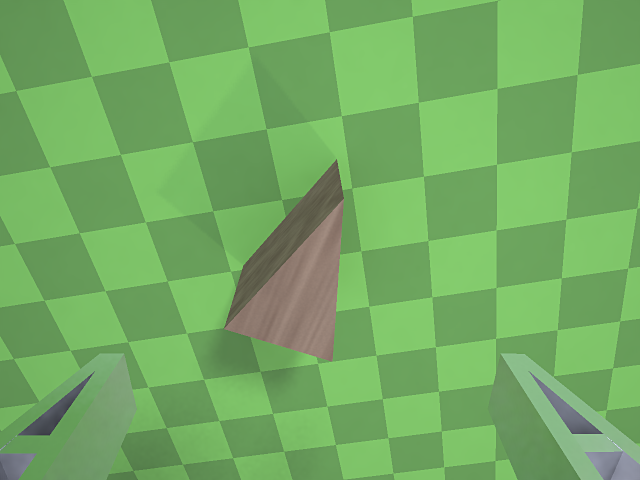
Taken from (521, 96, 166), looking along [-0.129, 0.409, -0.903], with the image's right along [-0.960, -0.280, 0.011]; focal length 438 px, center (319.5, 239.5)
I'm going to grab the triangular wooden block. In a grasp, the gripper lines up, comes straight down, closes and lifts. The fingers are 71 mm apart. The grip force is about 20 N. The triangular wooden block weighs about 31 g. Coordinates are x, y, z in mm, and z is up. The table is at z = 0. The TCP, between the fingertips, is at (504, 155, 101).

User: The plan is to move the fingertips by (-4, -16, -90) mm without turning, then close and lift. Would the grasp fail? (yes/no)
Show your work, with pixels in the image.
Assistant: Open fingertips: (238, 175) and (431, 176)
Their height above the table: 11 mm
Way in: clear.
The fingers overlap it by 34 mm from their tips.
Width at the pads: 10 mm
Once gripped, the pads press on it about 20° from head-on.
Weight: about 31 g
Center of mass: (300, 268), 33 mm horizontally from the middle of where it's gripped
The pads can hold that.
Answer: no
